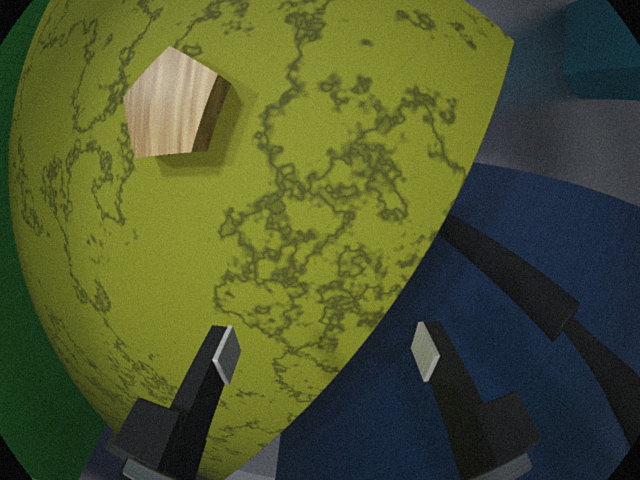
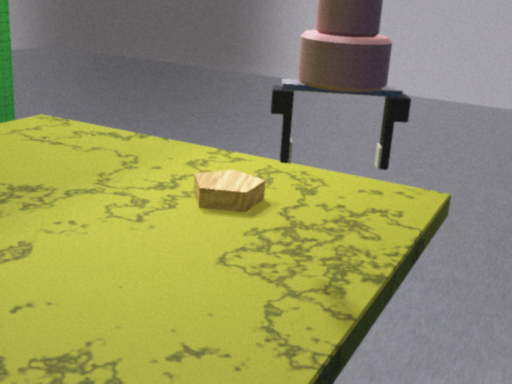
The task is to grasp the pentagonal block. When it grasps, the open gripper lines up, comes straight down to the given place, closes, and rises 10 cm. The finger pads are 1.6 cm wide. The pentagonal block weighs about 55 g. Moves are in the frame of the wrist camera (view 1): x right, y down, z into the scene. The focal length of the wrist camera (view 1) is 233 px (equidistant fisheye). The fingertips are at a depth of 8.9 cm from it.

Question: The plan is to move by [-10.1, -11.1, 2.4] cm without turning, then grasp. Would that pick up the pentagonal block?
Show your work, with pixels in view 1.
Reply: Open fingertips: [127, 142] and [215, 118]
Their height above the table: 1.9 cm
Way in: clear.
The fingers overlap it by 0.3 cm from their tips.
Width at the pads: 6.4 cm
Once gripped, the pads press on it about 20° from head-on.
Weight: about 55 g
Center of mass: [171, 105], 1.8 cm horizontally from the middle of where it's gripped
The pads can hold that.
Answer: Yes

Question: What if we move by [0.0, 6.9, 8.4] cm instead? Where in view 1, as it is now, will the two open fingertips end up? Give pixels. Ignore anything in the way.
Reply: [278, 371] and [367, 370]

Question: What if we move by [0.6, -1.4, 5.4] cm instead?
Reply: [274, 285] and [392, 282]

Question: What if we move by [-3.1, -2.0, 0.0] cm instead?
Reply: [174, 288] and [345, 292]

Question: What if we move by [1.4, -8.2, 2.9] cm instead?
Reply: [280, 167] and [418, 167]
